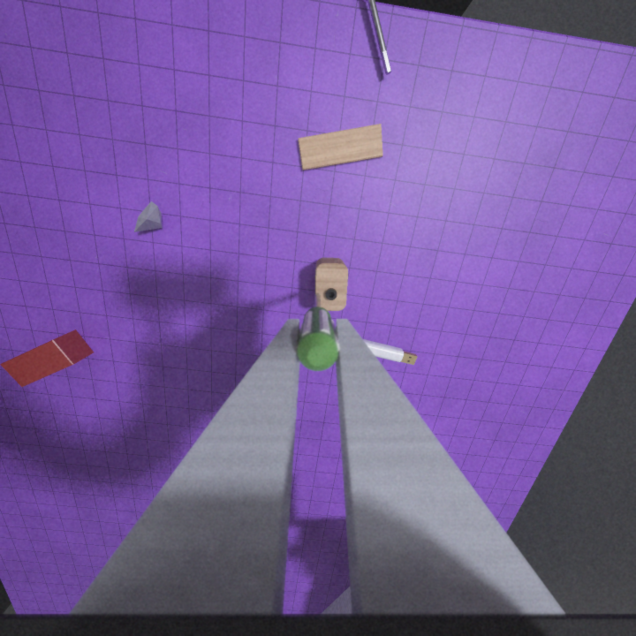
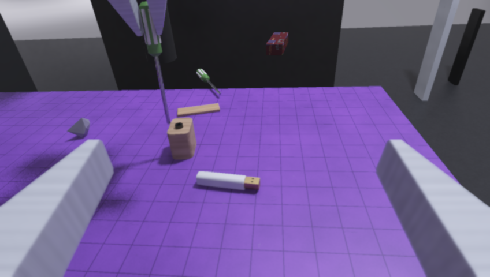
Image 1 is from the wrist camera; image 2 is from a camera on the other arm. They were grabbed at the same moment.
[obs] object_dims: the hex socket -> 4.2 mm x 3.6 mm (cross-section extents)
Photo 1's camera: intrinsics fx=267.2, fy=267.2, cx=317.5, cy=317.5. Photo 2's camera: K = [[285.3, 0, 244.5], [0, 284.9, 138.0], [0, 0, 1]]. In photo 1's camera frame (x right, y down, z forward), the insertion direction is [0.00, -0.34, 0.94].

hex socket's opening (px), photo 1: (331, 294)
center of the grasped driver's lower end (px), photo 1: (317, 295)
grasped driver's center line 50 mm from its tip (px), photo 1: (317, 312)
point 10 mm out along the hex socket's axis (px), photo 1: (332, 299)
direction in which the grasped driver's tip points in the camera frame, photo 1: [0.00, -0.24, 0.97]
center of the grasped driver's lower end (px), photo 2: (168, 123)
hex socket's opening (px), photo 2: (178, 124)
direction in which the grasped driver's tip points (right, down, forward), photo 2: [0.05, 0.89, 0.45]
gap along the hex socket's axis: 1.3 mm
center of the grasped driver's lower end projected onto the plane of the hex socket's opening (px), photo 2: (169, 124)
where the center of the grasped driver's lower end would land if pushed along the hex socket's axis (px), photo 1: (317, 294)
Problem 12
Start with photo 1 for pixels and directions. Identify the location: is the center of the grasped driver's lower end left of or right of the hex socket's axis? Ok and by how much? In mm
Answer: left, 9.1 mm
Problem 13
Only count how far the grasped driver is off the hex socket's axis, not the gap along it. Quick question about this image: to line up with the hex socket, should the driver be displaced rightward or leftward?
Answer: It should be displaced rightward.
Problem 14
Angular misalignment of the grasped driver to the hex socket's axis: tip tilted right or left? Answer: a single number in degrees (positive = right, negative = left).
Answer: 0
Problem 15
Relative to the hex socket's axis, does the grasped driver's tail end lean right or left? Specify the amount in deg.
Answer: 0 degrees
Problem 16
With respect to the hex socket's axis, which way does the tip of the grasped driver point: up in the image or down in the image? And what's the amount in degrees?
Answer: down, 6 degrees
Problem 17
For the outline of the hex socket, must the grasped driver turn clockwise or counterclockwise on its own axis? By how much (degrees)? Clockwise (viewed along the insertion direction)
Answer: Can't tell exactly from this view: somewhere between 30 degrees clockwise and 14 degrees counterclockwise. I'd look again from closer, or from another side.
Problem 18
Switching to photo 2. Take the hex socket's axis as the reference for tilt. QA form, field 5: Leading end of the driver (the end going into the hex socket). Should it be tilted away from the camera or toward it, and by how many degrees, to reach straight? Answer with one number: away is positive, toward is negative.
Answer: 6°
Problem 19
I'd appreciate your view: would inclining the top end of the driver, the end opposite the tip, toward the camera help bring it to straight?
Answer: Yes
